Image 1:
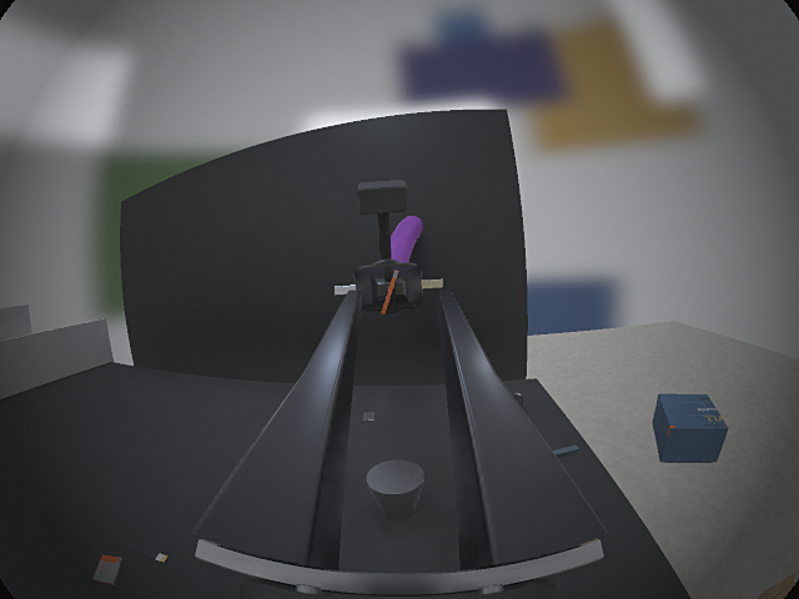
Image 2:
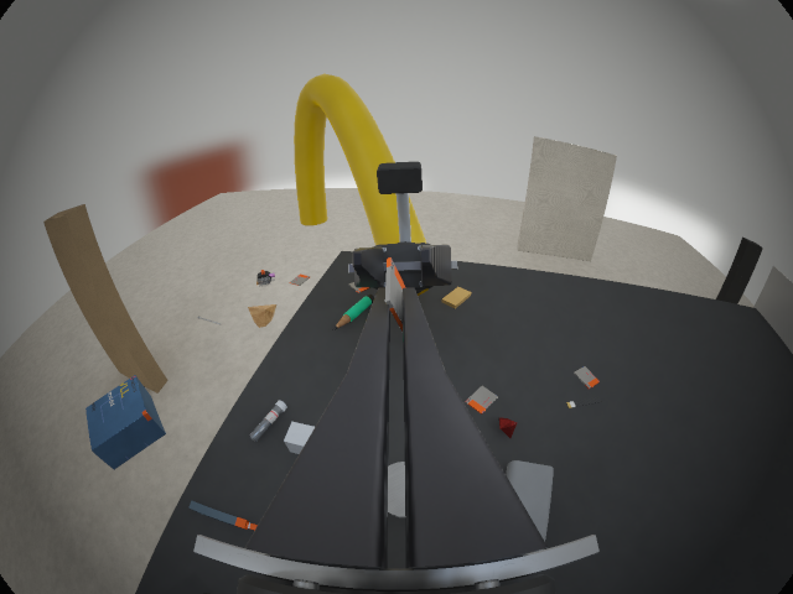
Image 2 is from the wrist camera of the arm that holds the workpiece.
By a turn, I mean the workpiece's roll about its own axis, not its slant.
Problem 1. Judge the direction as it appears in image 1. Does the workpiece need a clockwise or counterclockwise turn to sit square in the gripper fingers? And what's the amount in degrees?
22° counterclockwise
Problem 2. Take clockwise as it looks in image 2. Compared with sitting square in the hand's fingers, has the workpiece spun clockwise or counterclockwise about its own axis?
counterclockwise
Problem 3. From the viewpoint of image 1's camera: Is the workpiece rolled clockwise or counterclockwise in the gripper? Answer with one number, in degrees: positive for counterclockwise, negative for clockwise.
-22
